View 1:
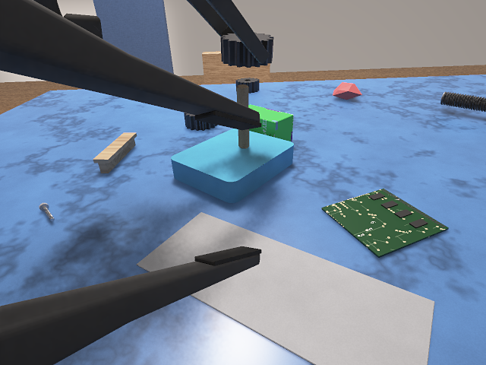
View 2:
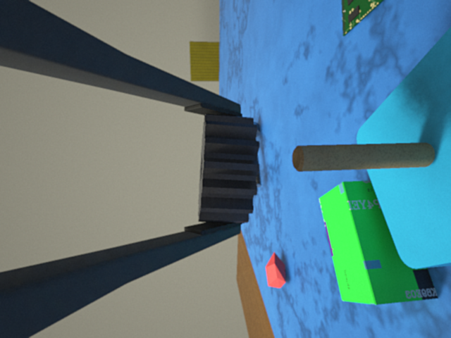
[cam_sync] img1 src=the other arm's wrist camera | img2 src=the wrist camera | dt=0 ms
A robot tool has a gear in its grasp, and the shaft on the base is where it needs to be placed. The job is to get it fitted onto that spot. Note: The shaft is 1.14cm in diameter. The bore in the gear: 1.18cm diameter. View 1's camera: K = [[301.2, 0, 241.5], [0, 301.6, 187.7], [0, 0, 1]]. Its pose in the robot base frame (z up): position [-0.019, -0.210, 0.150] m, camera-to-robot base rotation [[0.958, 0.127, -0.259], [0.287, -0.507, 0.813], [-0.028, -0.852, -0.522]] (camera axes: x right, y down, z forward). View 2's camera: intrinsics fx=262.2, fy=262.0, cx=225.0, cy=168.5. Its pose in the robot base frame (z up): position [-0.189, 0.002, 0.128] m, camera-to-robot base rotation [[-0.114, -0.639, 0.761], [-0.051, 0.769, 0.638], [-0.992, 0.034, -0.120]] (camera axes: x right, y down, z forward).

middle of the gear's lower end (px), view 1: (246, 60)
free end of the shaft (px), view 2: (295, 158)
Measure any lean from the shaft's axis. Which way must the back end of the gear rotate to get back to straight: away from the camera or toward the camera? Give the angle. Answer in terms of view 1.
Away from the camera, 4.9°
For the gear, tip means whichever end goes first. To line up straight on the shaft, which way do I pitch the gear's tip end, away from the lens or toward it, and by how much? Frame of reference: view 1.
Toward the lens, 4.9°
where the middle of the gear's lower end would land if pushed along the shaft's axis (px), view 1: (247, 83)
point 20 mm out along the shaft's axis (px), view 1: (241, 62)
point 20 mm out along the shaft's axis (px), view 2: (250, 160)
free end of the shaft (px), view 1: (242, 85)
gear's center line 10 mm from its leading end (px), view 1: (247, 49)
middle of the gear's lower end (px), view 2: (246, 170)
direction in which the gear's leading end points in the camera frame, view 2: [0.99, 0.06, 0.12]
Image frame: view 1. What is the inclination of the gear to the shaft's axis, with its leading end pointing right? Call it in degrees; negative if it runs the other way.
-2.0
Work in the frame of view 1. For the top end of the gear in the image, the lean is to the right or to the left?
right
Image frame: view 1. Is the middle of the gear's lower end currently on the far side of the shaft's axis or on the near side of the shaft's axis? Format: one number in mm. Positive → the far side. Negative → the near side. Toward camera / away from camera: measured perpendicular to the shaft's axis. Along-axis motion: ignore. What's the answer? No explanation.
6.7
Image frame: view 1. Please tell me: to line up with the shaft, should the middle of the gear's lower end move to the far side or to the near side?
near side
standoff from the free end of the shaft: 20.4 mm
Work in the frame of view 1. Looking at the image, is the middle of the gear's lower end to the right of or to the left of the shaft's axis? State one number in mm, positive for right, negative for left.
4.6
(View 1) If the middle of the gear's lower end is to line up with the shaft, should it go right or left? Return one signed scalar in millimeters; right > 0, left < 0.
-4.6
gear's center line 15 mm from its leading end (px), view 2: (212, 168)
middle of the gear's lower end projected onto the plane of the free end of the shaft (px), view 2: (290, 168)
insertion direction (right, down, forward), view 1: [0.03, 0.85, 0.52]
